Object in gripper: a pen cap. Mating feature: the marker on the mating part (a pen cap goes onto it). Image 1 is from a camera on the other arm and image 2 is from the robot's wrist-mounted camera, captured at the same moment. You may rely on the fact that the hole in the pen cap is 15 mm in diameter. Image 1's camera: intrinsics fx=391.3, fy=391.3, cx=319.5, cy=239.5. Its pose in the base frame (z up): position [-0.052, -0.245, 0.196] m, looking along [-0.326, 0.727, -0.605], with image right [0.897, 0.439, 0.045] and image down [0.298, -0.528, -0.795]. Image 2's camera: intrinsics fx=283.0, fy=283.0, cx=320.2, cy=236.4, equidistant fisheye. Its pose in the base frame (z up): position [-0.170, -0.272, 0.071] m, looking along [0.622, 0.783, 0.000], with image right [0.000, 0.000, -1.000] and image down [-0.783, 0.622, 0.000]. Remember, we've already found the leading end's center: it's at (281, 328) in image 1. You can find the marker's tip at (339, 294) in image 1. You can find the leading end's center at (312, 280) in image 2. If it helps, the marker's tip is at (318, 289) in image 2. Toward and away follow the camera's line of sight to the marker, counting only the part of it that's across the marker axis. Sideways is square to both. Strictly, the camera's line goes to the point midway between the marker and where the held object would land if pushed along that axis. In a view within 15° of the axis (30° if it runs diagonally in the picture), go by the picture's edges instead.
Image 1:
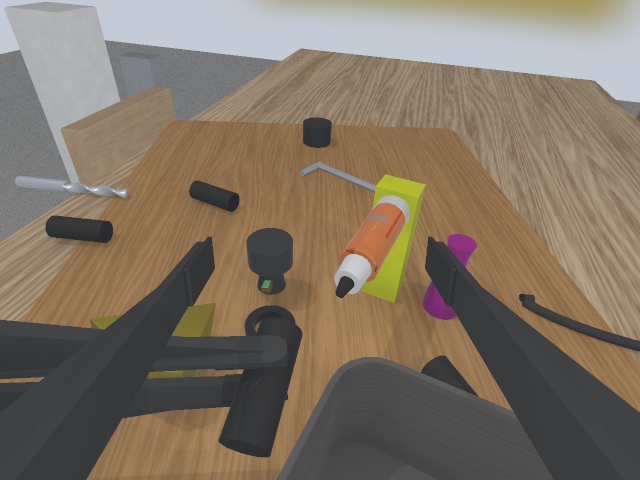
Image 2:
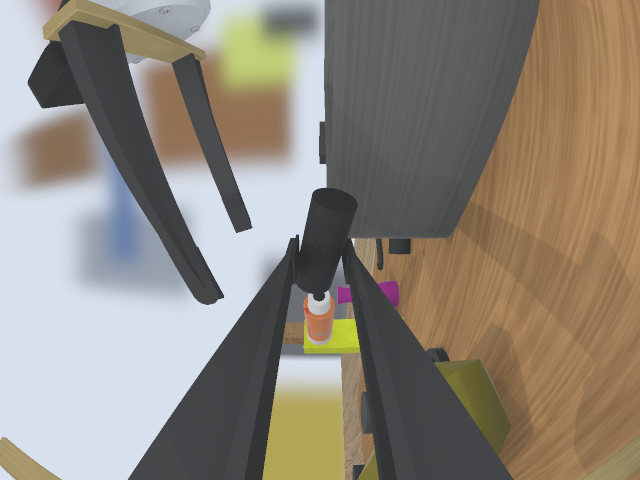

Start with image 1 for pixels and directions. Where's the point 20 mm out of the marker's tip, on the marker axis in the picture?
(319, 325)

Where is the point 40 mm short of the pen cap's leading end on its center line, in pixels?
(247, 437)

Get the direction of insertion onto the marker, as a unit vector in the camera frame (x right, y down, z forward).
[0.44, -0.53, 0.73]

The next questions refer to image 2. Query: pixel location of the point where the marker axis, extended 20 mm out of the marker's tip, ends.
(318, 271)

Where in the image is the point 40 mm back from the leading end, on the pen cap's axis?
(333, 206)

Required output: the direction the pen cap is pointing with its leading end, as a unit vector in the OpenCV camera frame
[-0.21, 0.78, 0.59]

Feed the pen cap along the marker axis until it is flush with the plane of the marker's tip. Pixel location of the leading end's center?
(314, 307)

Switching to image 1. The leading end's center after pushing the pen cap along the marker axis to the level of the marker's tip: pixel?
(316, 281)

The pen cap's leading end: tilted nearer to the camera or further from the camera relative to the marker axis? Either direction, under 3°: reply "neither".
nearer

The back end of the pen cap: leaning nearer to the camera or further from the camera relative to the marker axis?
further

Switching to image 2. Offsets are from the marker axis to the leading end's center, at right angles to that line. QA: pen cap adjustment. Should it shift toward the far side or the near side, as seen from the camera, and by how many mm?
Far side, 11.5 mm
